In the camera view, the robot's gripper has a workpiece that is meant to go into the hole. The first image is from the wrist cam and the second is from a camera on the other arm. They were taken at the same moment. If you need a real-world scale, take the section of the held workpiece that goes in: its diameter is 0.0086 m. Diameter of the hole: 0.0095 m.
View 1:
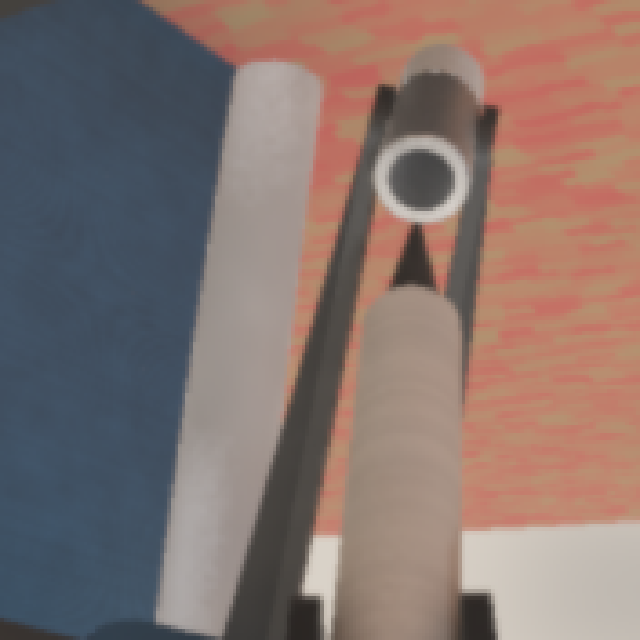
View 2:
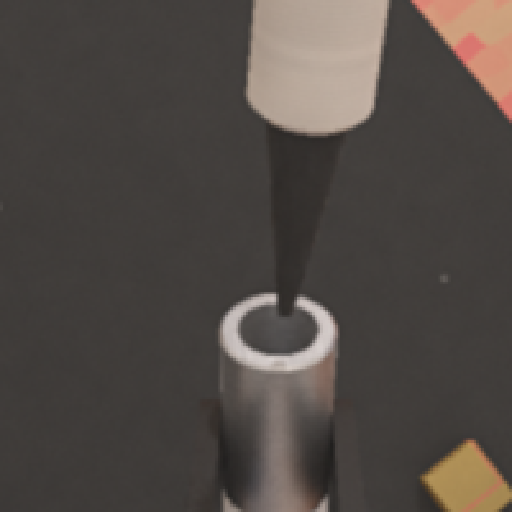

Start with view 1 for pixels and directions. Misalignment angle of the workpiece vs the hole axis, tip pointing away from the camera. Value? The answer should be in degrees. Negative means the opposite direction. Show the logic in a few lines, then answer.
If it were straight, the workpiece would be seen about 25° from end-on
It's seen about 27° from end-on
Its back end leans 27 - 25 = 2° farther from the camera, so its tip points closer to the camera
=> -2

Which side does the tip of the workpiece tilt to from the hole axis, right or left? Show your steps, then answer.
Tip at x=416, y=228
50 mm back along its center line: x=406, y=437
If it were straight, that would be at x=374, y=423
The difference has a component of 33.6 px right
At about 9.32 px/mm, that's 33.6 / 9.32 = 3.6 mm
Its back end leans asin(3.6 / 50) = 4° that way, so its tip points left
=> left

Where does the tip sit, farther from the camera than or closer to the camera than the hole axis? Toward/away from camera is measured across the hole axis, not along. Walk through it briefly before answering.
View 1: tip at x=416, y=228, hole at x=421, y=180
View 2: tip at x=285, y=312, hole at x=278, y=328
Let g be the gap along the axis, d the offset away from view 1's camera, and s the offset to the right in view 1
s ≈ 0.7 mm
In view 1 it looks 6.5 mm out along the axis: 0.4 g + 0.92 d = 6.5
In view 2 it looks 1.8 mm out along the axis: 0.75 g - 0.66 d = 1.8
Solving: g = 6.2 mm, d = 4.4 mm
=> farther

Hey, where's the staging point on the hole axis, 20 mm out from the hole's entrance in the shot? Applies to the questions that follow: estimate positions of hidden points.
x=407, y=242

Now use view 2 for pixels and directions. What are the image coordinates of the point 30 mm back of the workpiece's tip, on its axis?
x=313, y=69

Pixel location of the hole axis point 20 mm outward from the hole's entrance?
x=280, y=183

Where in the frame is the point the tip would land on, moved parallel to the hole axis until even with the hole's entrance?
x=284, y=354

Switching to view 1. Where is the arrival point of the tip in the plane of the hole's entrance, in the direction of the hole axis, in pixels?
x=420, y=209

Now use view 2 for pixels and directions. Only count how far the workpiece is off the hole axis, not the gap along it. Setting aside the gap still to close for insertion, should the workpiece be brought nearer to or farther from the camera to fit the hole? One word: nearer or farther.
farther

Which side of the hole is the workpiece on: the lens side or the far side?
the lens side

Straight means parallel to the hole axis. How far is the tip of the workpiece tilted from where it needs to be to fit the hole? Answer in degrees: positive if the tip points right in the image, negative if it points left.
-4°

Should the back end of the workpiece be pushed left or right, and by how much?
Left, 4°
